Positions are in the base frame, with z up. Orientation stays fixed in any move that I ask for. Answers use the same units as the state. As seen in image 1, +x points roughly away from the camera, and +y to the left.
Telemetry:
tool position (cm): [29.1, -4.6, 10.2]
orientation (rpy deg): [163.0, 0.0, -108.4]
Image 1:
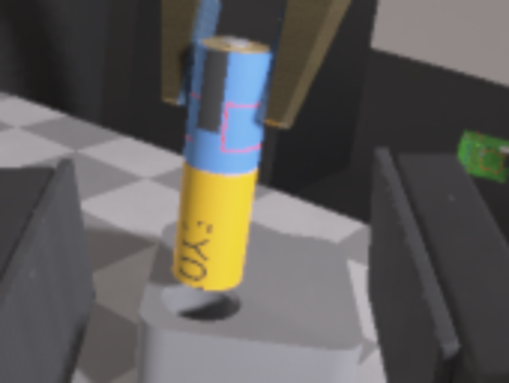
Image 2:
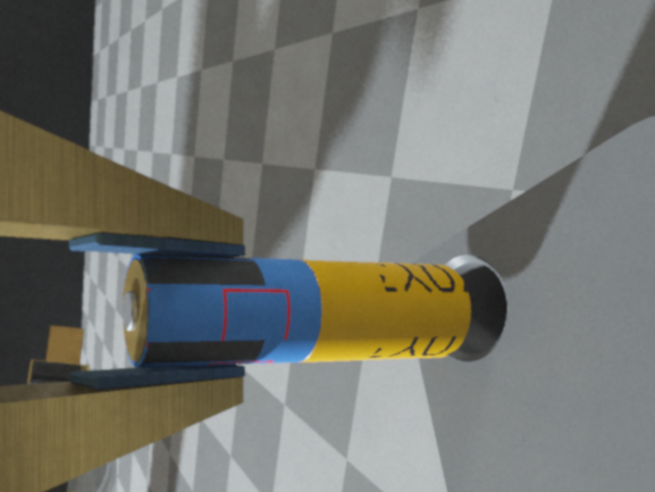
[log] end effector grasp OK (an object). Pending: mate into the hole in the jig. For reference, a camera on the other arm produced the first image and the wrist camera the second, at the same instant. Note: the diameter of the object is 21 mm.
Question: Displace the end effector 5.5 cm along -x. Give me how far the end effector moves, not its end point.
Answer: [-5.5, 0.0, 0.0]
